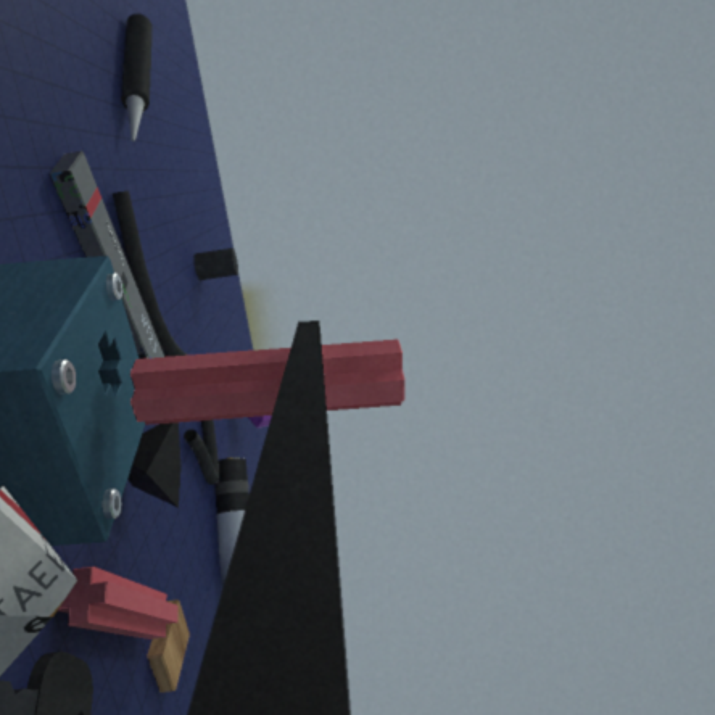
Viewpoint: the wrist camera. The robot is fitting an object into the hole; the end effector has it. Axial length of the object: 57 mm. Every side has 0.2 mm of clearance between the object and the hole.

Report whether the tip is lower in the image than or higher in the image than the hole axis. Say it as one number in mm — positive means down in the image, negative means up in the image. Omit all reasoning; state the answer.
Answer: 7
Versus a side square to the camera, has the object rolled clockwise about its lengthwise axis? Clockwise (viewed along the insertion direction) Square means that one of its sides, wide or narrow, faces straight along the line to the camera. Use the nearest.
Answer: No
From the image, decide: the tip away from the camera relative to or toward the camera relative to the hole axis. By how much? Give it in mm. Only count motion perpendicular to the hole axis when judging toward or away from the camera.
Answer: Toward, 4 mm
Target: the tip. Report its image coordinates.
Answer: (139, 392)
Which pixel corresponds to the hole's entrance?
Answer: (110, 365)
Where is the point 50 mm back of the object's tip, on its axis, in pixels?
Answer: (368, 375)
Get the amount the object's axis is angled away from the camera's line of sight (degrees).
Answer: 73 degrees
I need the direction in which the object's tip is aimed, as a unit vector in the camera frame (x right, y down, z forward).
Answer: [-1.00, 0.08, 0.01]
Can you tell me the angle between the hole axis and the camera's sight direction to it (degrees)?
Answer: 70 degrees
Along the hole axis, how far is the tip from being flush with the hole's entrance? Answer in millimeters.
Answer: 7 mm
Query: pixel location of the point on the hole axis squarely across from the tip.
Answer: (143, 362)
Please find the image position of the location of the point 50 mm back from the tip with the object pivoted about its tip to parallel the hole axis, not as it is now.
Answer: (368, 375)
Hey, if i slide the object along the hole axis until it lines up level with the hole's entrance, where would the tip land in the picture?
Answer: (106, 395)
